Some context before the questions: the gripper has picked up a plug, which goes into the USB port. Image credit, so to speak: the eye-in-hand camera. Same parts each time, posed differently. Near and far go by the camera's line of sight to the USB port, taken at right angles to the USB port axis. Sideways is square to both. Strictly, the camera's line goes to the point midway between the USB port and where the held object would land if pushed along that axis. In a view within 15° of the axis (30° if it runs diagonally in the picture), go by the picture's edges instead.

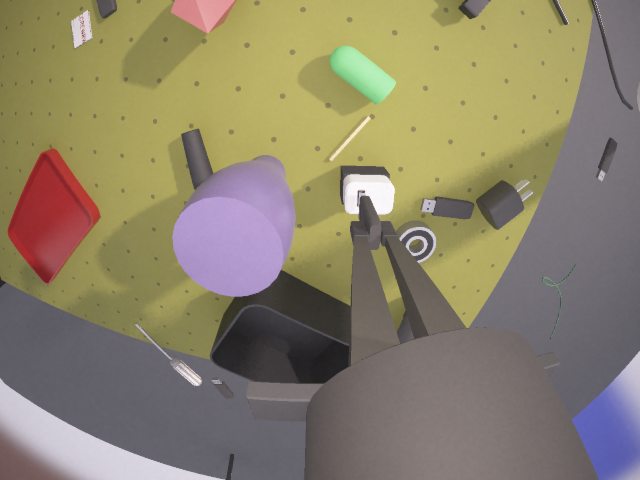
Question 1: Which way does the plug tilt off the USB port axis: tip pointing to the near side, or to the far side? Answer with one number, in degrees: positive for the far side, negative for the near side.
0
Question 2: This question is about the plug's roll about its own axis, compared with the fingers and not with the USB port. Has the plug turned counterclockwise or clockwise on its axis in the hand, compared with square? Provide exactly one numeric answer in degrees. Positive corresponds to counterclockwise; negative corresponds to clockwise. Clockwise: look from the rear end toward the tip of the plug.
0
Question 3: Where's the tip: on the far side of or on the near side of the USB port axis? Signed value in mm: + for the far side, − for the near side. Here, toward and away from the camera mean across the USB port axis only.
0.0
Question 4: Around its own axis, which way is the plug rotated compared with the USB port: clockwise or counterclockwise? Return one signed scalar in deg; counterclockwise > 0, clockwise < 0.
0
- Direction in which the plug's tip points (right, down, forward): [0.00, -0.47, 0.88]

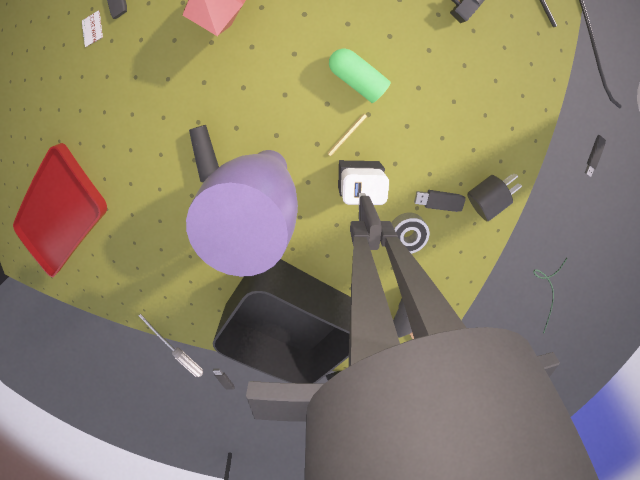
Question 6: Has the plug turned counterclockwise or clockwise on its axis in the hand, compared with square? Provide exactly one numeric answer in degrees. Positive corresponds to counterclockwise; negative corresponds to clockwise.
0
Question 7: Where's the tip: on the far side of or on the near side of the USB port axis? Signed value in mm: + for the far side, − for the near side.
0.0
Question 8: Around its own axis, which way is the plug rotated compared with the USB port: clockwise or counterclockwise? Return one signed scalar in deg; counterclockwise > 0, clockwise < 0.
0
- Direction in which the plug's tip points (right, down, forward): [0.00, -0.47, 0.88]

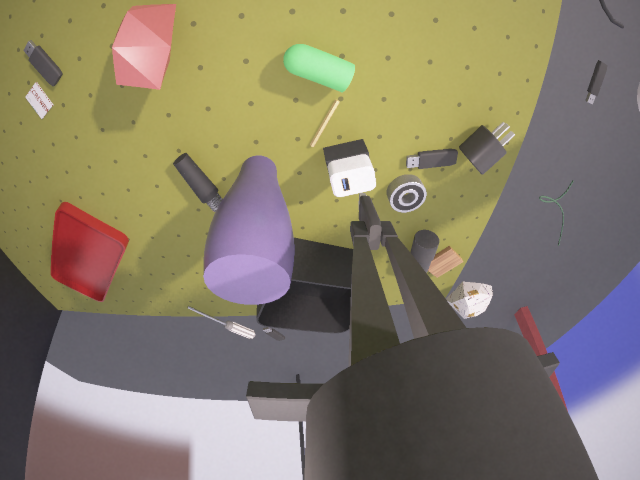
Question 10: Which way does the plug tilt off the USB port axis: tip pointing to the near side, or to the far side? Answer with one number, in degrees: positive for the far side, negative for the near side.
18
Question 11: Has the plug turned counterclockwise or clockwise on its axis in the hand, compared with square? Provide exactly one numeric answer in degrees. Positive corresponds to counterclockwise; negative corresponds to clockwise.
0
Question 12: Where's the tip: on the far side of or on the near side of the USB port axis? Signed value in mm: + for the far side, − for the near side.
-7.0
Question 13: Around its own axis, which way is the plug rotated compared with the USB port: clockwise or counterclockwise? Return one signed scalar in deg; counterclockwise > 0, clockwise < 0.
-14
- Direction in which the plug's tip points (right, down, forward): [0.00, -0.47, 0.88]

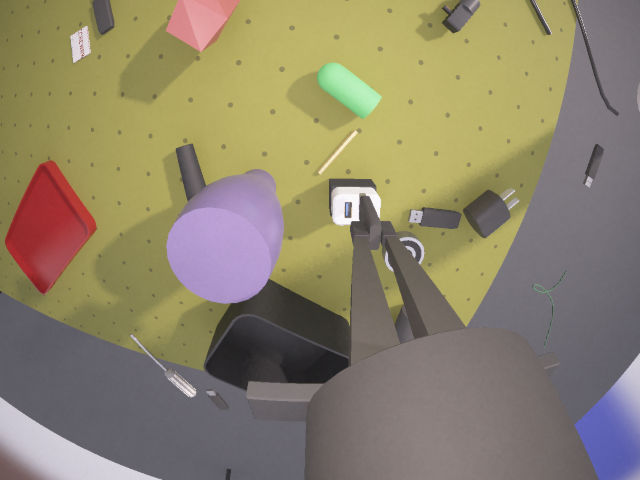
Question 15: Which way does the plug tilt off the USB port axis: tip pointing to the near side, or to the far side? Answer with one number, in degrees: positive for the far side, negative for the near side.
-2
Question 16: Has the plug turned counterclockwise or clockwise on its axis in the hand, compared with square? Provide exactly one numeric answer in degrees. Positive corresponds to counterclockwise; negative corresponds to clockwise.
0
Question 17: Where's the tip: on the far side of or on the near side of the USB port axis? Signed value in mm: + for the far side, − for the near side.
-6.4
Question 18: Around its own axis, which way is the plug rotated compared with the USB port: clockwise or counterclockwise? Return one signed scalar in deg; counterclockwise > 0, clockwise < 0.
0
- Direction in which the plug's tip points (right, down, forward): [0.00, -0.47, 0.88]

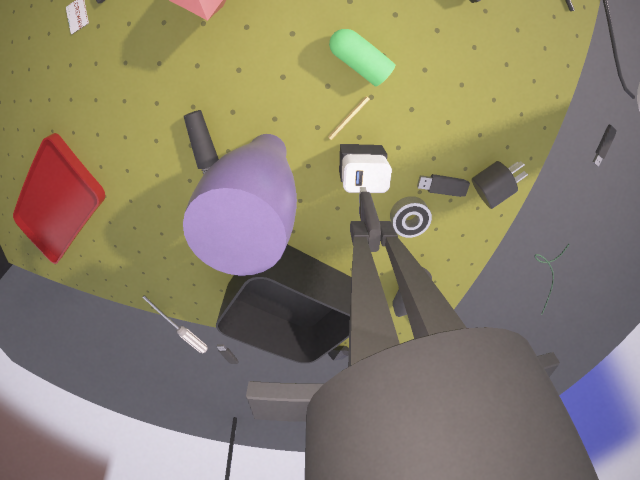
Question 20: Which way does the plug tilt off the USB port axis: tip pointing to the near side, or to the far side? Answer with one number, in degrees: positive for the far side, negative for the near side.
0
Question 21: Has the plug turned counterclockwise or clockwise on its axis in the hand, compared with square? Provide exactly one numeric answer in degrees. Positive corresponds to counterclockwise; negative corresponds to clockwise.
2
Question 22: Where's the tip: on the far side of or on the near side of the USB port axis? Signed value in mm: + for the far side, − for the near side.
3.0
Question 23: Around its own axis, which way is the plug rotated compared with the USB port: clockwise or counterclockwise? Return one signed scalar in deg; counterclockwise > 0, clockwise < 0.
2
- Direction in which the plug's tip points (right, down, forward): [0.00, -0.58, 0.81]

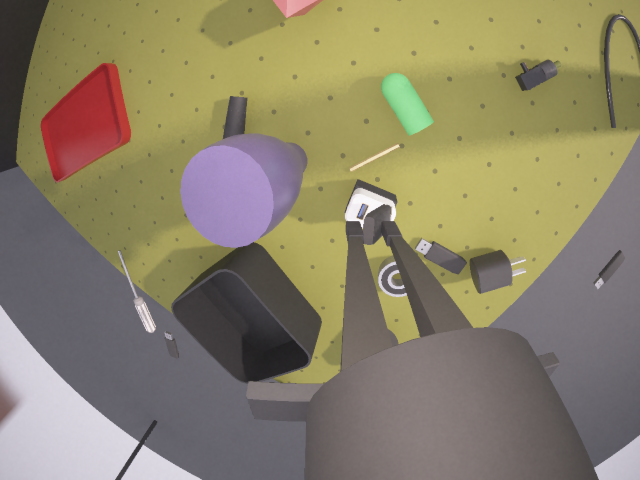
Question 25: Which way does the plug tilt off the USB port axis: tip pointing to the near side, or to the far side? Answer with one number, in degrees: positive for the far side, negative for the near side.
8
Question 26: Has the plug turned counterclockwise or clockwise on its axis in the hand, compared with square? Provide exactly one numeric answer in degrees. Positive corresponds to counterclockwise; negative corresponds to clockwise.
-3
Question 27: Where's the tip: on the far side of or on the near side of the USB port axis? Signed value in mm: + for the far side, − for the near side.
-2.2
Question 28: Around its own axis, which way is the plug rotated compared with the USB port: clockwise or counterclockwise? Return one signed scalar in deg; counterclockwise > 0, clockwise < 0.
19
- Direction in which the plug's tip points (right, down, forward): [0.43, -0.23, 0.87]

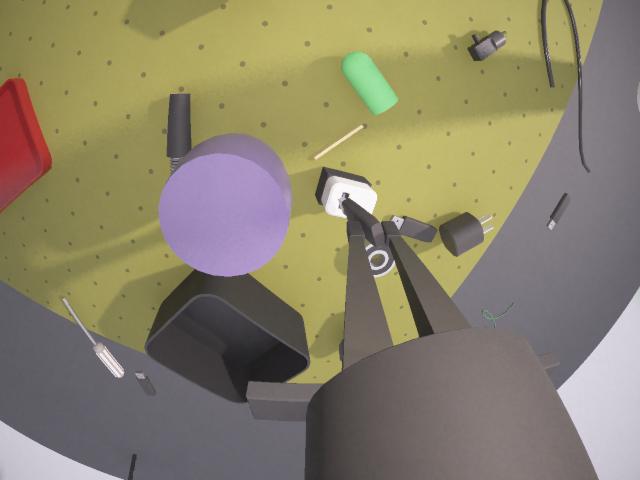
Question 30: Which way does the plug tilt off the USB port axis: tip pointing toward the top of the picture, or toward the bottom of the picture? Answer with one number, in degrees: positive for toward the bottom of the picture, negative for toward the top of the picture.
2
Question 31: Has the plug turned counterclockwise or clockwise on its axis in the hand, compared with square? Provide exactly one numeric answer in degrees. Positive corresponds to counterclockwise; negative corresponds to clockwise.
21
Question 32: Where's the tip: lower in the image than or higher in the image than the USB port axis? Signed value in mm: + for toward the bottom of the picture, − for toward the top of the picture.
1.1
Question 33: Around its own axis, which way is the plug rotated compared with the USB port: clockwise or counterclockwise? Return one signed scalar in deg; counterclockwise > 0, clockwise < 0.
36
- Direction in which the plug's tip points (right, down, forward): [-0.30, -0.39, 0.87]

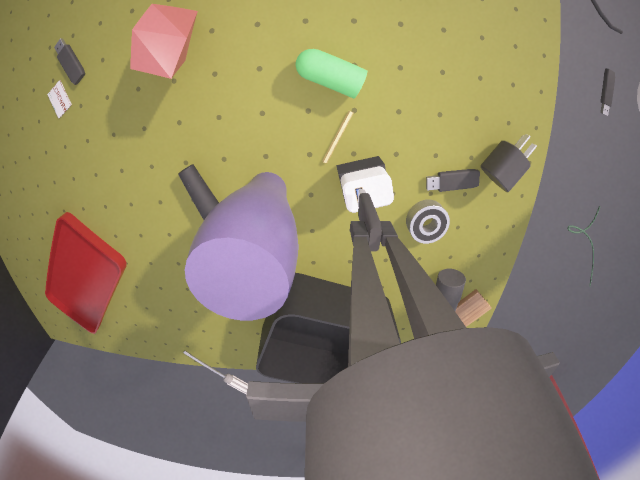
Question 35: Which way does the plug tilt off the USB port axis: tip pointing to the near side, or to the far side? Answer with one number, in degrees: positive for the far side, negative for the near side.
-2
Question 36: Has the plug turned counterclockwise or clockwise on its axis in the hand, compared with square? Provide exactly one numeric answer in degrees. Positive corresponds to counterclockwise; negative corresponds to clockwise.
0
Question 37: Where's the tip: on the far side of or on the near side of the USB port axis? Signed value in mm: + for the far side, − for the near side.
-2.0
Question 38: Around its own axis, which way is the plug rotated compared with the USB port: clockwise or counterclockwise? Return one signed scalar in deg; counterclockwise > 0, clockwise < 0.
-14
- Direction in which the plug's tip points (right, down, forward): [-0.02, -0.54, 0.84]
